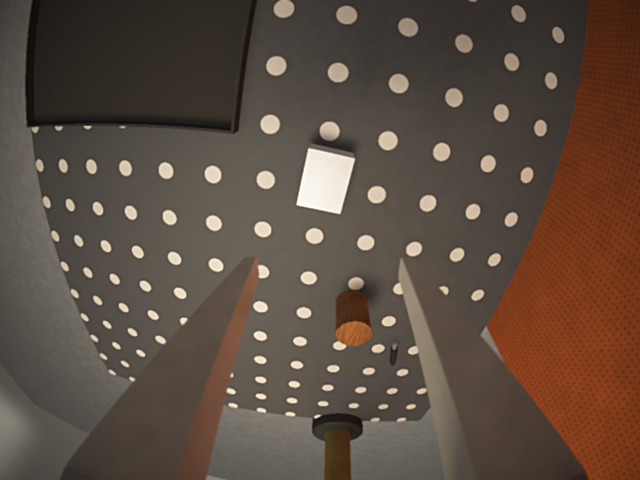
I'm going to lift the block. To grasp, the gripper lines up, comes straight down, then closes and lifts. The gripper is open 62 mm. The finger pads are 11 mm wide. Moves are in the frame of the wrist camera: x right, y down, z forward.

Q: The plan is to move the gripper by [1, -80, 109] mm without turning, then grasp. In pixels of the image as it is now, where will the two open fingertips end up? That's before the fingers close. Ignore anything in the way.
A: [288, 155] and [363, 155]

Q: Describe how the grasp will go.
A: It's held firmly, and lifts cleanly.

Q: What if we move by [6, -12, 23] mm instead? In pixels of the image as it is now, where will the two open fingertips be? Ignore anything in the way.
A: [277, 238] and [398, 238]

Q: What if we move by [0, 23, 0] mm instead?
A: [259, 315] and [397, 316]

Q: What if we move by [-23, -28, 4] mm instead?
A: [213, 204] and [346, 203]

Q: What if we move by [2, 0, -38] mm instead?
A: [241, 275] and [436, 276]

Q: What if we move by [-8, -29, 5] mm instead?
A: [243, 201] and [378, 201]

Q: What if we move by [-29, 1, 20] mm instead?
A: [211, 263] and [330, 265]

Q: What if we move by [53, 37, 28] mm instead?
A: [367, 327] and [470, 322]
